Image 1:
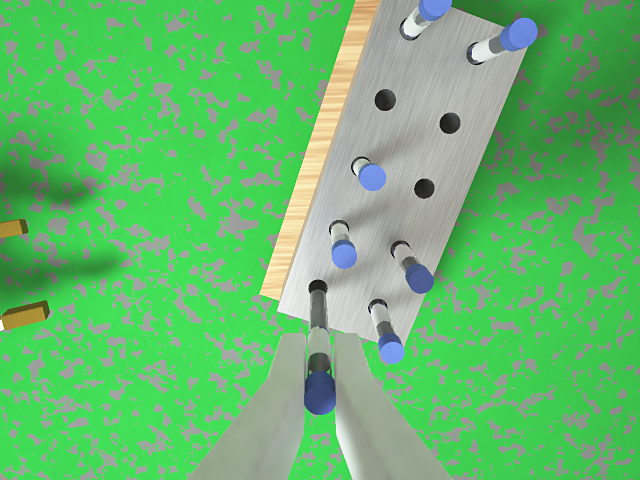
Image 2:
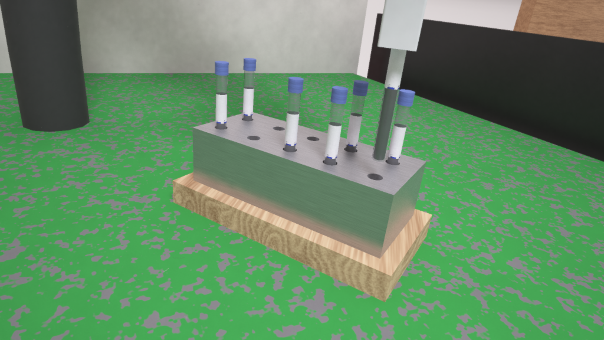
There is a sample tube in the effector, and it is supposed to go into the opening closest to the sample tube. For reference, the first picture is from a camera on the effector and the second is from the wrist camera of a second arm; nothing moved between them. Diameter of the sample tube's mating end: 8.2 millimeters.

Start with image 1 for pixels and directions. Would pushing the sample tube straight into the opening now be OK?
Yes. It's lined up and straight, so slide it straight in.
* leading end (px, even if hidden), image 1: x=318, y=296
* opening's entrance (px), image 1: x=318, y=288
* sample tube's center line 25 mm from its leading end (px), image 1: x=318, y=316
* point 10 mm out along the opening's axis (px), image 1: x=317, y=295
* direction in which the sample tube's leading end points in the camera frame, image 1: [-0.01, -0.23, 0.97]
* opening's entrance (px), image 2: x=375, y=176
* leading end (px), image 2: x=378, y=159
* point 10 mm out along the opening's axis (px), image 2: x=377, y=162
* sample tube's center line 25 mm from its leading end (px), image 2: x=385, y=120
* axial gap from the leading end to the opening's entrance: 11.8 mm
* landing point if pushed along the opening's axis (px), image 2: x=375, y=176
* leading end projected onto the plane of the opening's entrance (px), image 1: x=318, y=288
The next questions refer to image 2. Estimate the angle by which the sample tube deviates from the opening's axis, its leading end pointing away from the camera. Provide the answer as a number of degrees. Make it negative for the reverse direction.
0
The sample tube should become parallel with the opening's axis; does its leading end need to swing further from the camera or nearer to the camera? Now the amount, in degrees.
0°
